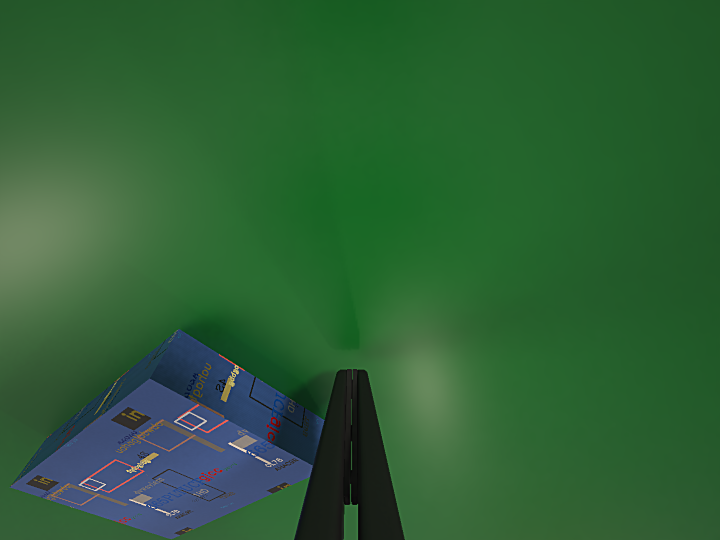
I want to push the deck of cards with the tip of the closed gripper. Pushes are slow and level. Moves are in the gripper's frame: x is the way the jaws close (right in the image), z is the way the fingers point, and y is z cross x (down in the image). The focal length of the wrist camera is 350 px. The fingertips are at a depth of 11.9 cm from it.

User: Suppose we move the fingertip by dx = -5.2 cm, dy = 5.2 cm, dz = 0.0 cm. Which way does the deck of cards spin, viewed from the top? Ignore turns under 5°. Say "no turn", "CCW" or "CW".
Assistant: CW
